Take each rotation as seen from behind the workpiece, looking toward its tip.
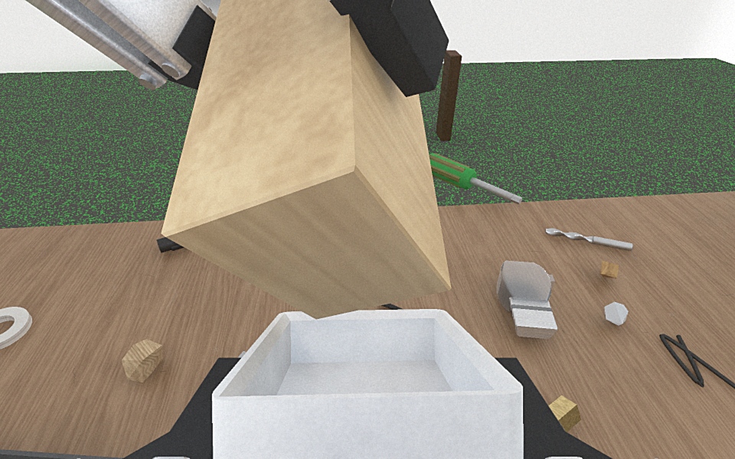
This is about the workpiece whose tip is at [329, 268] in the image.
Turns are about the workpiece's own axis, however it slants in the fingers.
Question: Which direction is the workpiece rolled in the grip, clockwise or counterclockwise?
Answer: counterclockwise
